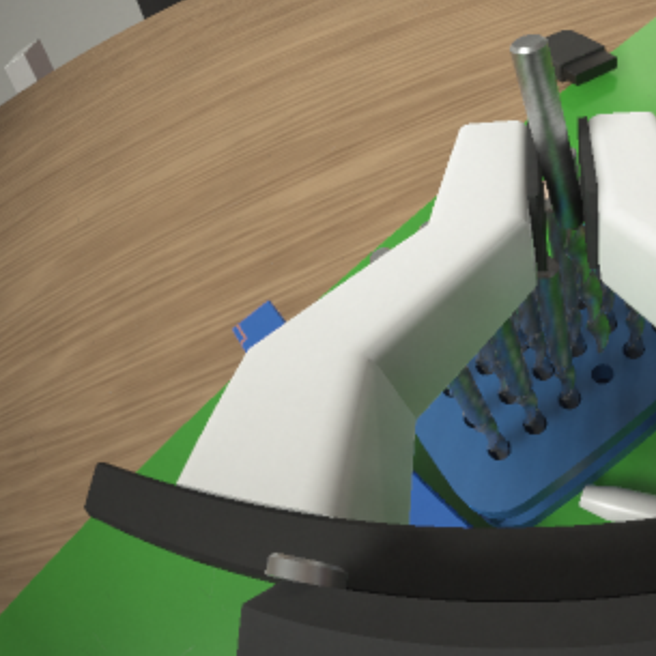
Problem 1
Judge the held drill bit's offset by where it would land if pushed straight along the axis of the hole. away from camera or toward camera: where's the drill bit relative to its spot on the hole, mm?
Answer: toward camera, 3 mm
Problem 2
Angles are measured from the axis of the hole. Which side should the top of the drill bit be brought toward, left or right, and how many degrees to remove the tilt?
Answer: Right, 5.4°
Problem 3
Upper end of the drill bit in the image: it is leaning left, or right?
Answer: left
